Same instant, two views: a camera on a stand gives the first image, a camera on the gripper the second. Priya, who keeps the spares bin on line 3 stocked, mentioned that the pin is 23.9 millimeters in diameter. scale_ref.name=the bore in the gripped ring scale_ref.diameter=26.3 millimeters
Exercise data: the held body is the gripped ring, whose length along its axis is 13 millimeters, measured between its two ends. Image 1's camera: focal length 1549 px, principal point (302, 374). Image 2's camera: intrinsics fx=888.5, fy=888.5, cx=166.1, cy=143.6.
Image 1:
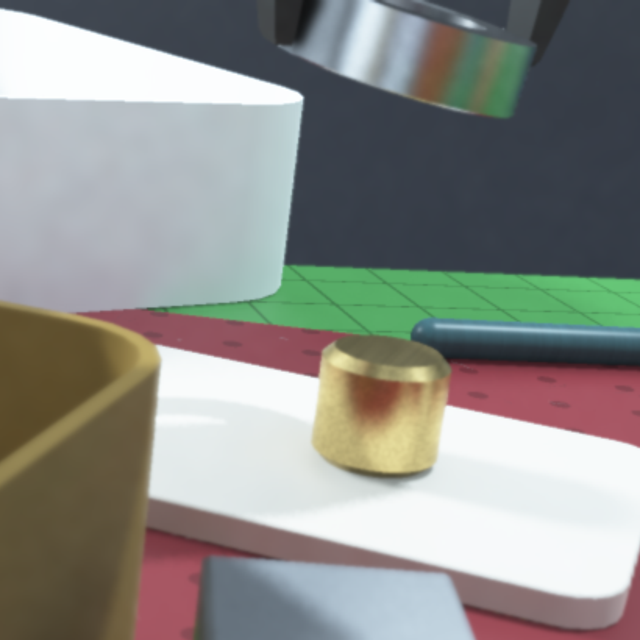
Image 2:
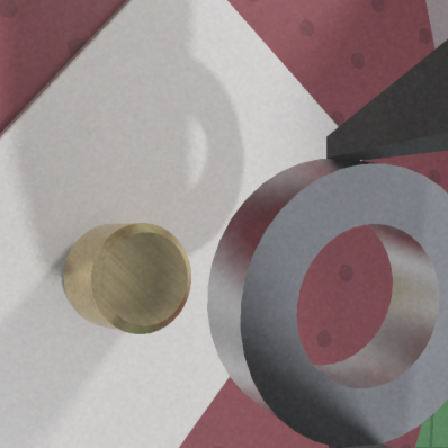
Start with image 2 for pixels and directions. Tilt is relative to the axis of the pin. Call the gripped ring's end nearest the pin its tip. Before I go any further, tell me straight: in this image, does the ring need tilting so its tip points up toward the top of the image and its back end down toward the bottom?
No
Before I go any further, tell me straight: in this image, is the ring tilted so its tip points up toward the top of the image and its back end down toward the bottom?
Yes
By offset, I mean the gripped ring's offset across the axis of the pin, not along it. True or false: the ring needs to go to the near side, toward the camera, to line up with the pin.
True
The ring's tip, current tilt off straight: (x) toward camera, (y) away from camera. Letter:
y
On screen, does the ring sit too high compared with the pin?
Yes
